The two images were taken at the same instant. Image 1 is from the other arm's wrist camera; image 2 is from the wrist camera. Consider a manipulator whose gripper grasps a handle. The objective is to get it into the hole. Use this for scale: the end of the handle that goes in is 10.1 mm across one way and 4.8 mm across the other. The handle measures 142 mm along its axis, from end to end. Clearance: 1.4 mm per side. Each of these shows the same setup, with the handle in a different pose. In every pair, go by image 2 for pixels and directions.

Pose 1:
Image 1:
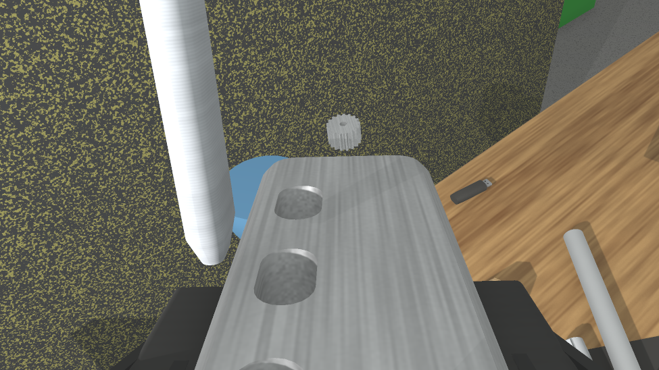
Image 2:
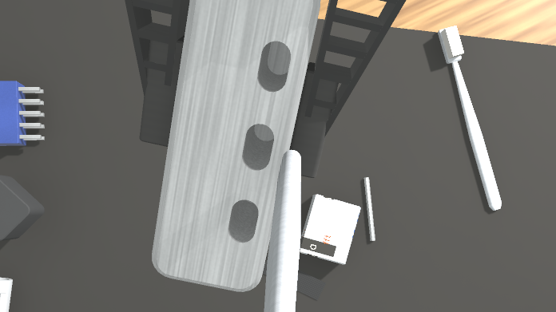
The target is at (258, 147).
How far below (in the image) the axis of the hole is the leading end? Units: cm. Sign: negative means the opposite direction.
0.41
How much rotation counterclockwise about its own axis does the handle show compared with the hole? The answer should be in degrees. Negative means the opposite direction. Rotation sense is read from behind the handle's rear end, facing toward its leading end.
-1.3
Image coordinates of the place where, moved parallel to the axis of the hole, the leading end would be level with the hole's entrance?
(290, 162)
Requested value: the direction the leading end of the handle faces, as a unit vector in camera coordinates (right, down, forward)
[-0.02, -0.34, 0.94]

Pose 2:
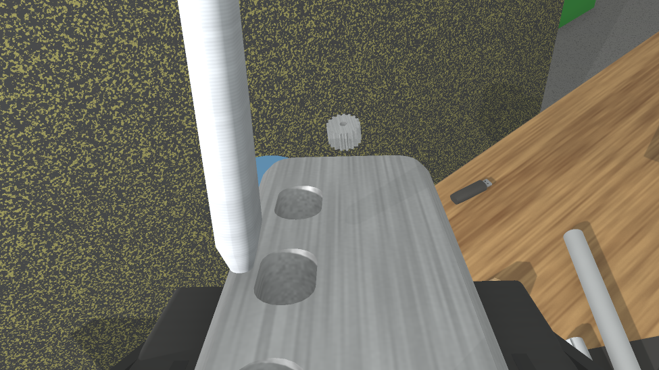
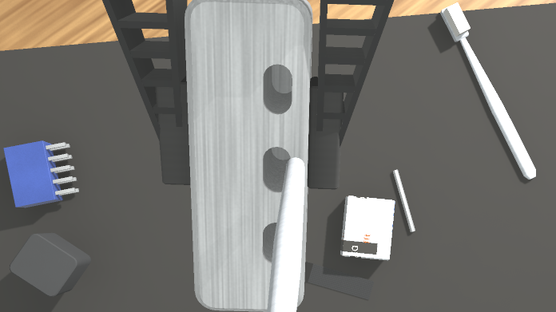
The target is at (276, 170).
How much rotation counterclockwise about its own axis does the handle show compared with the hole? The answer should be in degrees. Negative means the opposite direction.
1.4
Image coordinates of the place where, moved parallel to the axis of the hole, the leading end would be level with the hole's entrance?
(296, 170)
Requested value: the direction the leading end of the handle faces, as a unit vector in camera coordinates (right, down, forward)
[-0.01, -0.31, 0.95]
